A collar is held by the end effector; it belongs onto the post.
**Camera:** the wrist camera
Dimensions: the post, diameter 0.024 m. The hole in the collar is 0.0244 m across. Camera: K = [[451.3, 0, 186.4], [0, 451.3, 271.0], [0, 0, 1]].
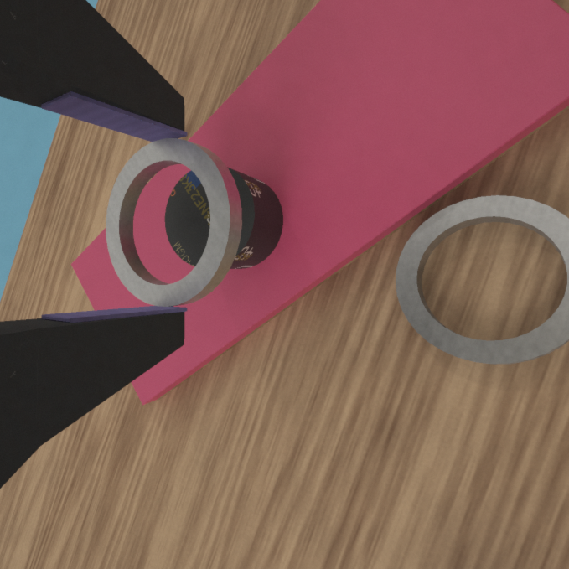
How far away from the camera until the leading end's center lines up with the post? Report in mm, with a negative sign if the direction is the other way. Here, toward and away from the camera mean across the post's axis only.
1.1
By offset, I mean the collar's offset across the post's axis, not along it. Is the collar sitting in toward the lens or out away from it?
in
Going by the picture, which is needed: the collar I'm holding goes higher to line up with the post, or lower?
higher
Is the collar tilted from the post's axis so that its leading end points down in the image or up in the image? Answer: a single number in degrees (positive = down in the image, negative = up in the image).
-2
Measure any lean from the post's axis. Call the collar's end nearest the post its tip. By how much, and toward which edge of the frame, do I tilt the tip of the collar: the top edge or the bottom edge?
2° toward the bottom edge
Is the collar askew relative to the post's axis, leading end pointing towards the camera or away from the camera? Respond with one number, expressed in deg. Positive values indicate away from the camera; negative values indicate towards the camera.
-6
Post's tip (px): (206, 216)
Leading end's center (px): (174, 224)
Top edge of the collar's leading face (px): (186, 142)
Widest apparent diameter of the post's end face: 105 px
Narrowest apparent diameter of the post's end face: 88 px
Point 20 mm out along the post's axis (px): (153, 206)
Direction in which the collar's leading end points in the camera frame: [0.64, -0.01, 0.77]
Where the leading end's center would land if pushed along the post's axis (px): (208, 229)
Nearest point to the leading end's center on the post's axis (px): (172, 209)
